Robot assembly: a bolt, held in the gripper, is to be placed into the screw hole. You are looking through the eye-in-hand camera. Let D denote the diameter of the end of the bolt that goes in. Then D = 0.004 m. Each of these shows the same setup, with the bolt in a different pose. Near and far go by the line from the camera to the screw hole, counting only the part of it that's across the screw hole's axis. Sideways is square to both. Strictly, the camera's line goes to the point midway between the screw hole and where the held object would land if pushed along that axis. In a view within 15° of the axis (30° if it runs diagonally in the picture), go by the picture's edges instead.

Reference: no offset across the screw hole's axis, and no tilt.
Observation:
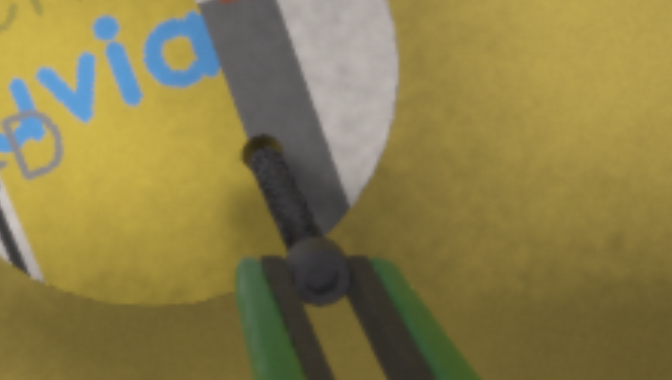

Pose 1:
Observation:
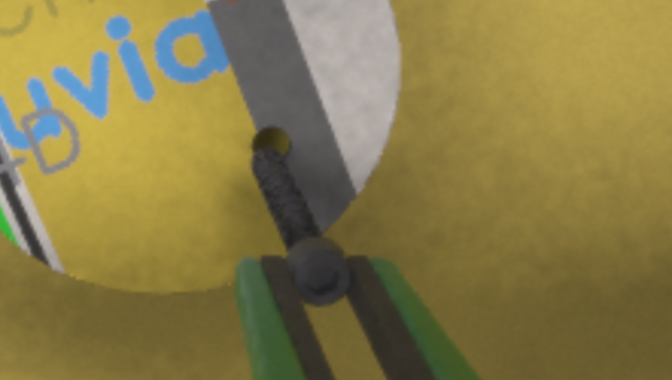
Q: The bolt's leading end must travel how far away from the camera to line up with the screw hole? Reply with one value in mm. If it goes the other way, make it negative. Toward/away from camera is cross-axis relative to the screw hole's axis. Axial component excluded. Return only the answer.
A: 2.5
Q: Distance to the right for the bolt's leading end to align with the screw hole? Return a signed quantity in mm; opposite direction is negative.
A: 1.4
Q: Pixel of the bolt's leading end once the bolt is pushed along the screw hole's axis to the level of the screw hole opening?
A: [252, 133]
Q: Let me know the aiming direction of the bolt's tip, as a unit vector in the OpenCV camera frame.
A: [0.00, -0.30, 0.96]

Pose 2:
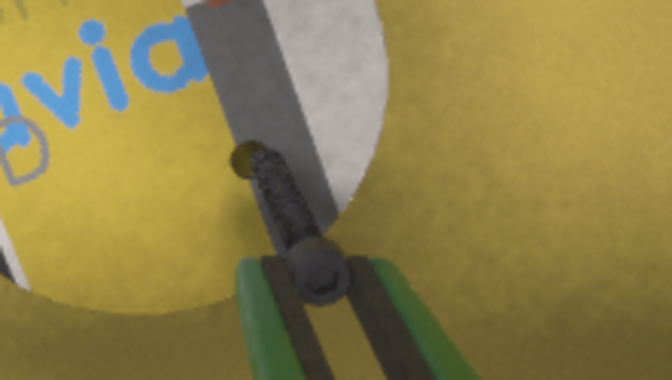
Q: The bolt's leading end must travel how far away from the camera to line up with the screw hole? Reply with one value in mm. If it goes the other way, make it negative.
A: -0.8
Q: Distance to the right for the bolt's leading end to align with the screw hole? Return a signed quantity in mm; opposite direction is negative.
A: -1.5
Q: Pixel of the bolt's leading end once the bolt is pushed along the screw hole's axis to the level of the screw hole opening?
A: [265, 160]
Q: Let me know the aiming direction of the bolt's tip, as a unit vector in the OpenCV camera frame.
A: [0.00, -0.30, 0.96]
